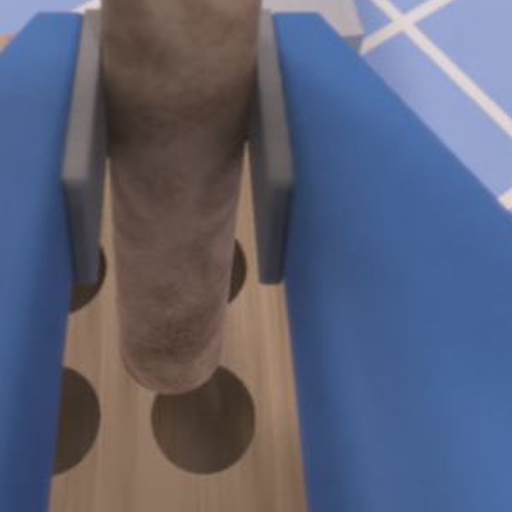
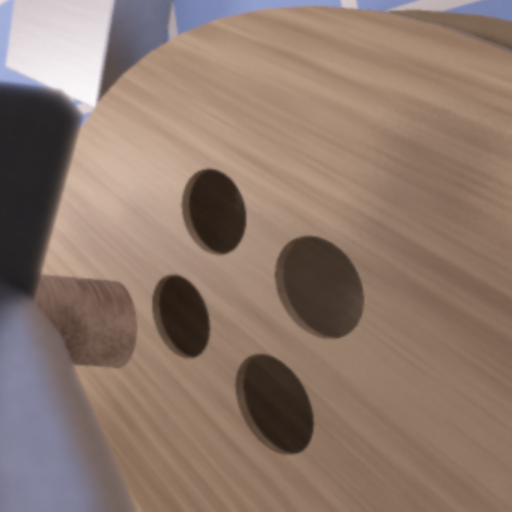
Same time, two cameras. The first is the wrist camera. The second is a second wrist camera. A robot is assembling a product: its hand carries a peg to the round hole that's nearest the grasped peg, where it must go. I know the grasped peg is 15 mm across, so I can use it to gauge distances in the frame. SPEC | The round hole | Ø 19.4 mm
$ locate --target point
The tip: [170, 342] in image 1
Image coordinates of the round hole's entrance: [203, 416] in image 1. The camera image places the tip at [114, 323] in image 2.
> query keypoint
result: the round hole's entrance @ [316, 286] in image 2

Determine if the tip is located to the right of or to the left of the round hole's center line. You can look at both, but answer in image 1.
left

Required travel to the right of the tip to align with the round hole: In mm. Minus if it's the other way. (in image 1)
4.6

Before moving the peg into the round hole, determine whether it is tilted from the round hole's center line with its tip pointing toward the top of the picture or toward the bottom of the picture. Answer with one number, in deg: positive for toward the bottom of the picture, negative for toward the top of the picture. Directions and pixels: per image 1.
11

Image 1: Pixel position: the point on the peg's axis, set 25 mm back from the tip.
[173, 245]

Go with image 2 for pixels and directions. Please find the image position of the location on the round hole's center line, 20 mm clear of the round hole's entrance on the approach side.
[232, 294]

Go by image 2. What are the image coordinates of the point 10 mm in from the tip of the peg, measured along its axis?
[62, 319]

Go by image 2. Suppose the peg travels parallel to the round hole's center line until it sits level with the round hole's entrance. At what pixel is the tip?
[307, 305]

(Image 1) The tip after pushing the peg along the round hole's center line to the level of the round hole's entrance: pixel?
[178, 414]

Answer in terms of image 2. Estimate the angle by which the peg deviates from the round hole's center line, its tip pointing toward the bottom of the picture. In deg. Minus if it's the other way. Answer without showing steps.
9

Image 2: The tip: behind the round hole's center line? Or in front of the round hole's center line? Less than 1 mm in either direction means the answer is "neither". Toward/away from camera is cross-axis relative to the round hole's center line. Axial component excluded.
behind
